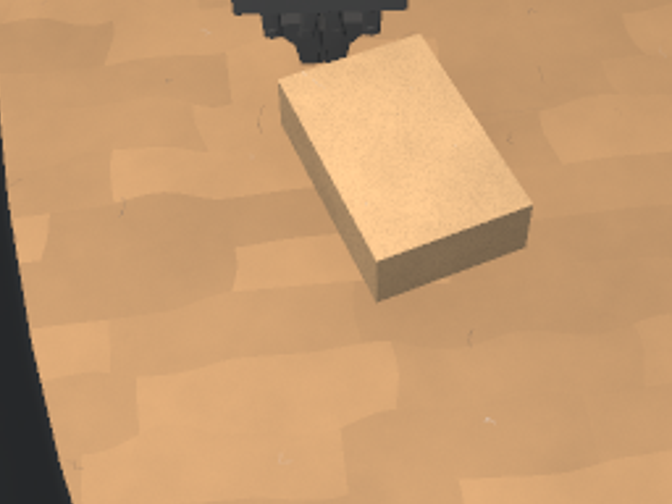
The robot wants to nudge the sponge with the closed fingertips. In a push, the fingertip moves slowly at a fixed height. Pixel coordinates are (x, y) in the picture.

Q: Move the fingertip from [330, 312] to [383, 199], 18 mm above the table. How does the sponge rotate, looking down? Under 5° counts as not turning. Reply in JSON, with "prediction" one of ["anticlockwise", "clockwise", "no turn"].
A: {"prediction": "anticlockwise"}
